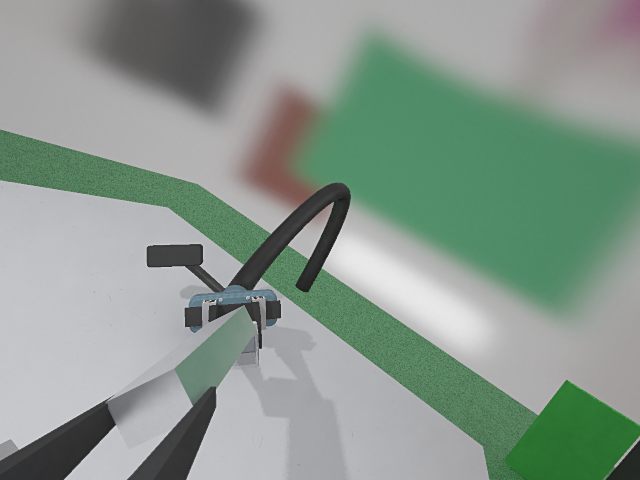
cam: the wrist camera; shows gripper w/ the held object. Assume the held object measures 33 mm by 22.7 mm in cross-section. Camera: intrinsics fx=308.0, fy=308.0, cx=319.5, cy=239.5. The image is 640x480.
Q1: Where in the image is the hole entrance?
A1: [235, 352]

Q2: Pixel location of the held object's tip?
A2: [232, 326]

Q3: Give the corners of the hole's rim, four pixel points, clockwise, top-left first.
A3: [213, 340], [255, 336], [255, 364], [214, 368]

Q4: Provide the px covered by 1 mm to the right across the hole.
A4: 1.2

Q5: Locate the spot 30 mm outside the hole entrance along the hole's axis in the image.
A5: [233, 366]

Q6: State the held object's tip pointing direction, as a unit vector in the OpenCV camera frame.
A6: [0.01, -0.02, 1.00]

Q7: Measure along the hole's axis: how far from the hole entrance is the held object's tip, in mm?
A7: 16.5 mm

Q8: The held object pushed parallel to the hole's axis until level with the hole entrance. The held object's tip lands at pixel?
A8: [233, 321]

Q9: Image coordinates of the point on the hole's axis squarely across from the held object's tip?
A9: [234, 359]

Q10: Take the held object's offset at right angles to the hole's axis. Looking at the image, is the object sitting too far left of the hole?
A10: Yes

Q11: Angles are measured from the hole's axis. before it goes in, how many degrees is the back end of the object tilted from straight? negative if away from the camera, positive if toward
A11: -2°

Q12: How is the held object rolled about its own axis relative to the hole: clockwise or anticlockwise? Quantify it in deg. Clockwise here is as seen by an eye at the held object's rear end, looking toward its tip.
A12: Anticlockwise, 25°

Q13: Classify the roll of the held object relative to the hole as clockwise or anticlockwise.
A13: Anticlockwise

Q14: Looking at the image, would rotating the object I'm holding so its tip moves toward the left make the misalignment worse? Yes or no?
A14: No

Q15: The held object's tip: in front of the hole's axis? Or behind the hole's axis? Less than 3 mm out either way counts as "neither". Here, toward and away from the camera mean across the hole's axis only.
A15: In front

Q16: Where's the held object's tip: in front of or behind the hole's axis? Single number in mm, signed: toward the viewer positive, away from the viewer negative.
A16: 26.8

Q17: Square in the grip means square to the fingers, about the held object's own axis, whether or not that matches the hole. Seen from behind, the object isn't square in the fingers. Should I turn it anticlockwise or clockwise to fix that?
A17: clockwise

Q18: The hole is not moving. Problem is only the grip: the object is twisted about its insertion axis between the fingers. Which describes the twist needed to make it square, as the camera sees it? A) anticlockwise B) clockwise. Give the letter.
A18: B
